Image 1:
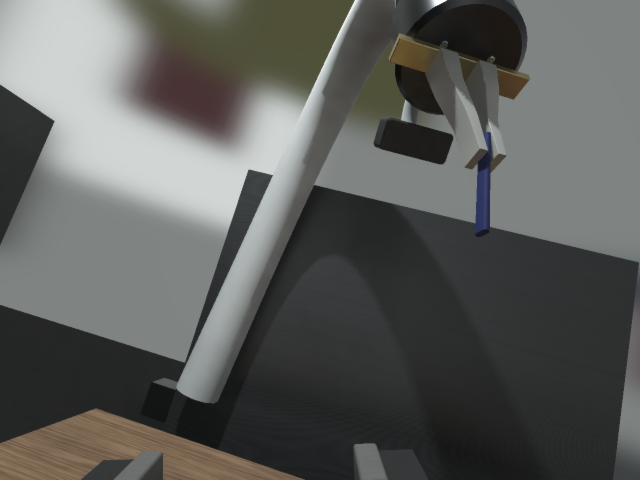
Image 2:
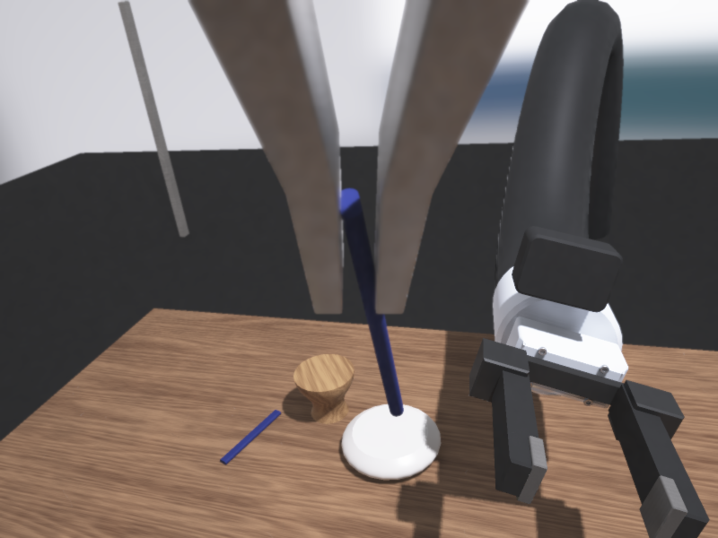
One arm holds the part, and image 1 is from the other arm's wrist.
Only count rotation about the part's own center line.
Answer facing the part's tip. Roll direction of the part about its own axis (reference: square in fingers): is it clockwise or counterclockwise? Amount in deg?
Clockwise, 9°

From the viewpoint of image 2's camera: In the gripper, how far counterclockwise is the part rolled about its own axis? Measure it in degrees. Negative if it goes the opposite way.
9

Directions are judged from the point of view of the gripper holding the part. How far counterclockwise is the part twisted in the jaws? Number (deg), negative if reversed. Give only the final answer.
9
